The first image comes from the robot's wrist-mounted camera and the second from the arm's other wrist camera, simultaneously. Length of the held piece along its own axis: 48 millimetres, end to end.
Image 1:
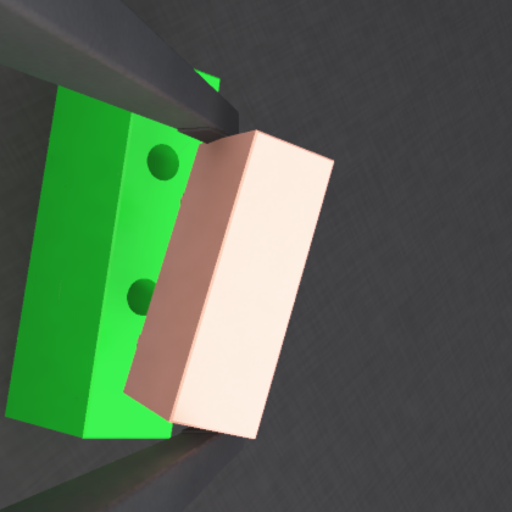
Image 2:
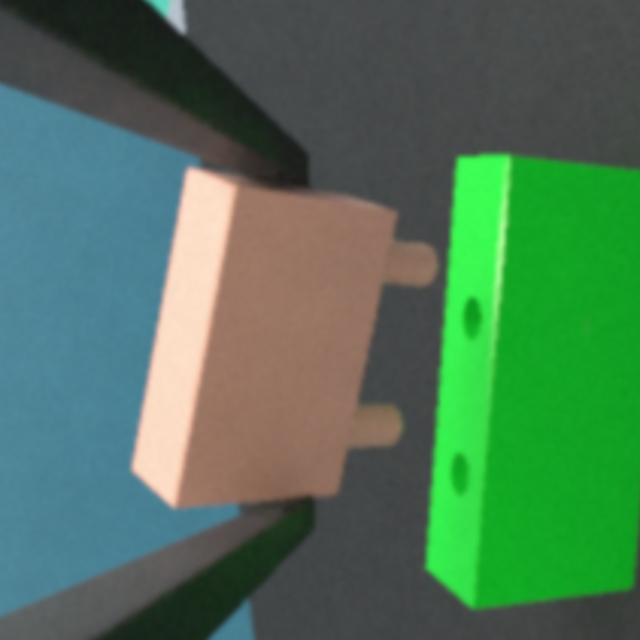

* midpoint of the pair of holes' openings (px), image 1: (153,229)
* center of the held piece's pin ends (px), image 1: (176,273)
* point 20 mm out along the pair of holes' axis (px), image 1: (203,227)
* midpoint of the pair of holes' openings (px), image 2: (465,396)
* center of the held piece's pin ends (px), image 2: (408,346)
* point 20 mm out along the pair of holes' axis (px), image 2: (375,398)
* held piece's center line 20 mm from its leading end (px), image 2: (323,342)
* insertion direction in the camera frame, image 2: [0.88, 0.03, 0.47]
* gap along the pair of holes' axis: 1.45 cm
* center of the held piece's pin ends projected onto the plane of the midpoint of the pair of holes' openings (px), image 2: (473,347)
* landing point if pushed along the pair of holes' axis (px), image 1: (141,272)
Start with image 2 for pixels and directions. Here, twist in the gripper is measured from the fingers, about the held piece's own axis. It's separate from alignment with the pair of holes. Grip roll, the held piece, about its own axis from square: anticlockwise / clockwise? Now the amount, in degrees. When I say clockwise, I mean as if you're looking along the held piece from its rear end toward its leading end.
17° clockwise
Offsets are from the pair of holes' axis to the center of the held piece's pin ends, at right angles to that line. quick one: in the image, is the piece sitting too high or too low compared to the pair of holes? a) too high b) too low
a
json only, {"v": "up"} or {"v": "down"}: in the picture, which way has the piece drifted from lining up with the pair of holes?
{"v": "up"}
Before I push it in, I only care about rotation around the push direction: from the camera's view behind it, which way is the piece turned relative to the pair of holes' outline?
Clockwise
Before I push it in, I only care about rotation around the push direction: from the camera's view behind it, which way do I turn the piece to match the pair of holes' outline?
Counterclockwise
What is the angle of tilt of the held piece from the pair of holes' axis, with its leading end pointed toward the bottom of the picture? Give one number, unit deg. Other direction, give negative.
1
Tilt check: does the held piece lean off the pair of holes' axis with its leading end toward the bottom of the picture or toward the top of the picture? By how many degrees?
1° down
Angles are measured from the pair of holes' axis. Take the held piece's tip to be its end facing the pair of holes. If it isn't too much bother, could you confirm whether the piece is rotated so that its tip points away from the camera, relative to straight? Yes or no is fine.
Yes
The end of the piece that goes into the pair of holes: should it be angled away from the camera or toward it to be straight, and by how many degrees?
Toward the camera, 17°
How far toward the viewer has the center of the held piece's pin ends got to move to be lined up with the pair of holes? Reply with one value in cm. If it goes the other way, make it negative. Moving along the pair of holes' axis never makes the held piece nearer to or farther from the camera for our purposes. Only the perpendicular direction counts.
-0.36
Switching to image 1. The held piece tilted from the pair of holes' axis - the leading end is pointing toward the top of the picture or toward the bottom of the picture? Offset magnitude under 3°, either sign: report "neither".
neither
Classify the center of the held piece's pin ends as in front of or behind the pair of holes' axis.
in front
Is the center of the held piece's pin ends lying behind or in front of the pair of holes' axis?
in front
